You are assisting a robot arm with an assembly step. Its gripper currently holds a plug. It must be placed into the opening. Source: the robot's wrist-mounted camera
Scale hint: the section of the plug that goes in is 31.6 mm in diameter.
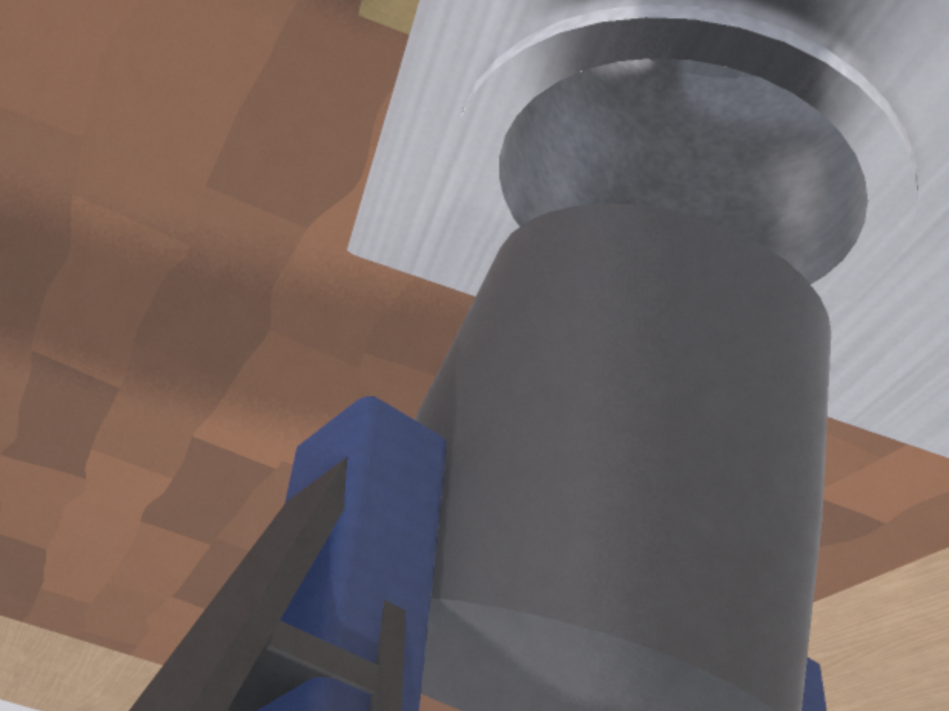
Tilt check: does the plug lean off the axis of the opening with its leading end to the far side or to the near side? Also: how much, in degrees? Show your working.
If it were straight, the plug would be seen about 55° from end-on
It's seen about 58° from end-on
Its back end leans 58 - 55 = 3° to the far side, so its leading end points to the near side
Answer: near side, 3°
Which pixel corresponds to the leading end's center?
(659, 312)
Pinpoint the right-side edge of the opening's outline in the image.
(862, 229)
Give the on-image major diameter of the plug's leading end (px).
344 px
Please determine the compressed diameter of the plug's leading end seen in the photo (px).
181 px
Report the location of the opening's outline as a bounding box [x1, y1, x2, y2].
[500, 59, 865, 308]
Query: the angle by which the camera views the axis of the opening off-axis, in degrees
49°
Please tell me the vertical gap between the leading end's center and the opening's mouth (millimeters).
12.5 mm
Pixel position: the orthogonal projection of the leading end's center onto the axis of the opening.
(659, 314)
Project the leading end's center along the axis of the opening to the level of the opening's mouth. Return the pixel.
(679, 197)
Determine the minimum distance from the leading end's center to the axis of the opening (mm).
0.3 mm
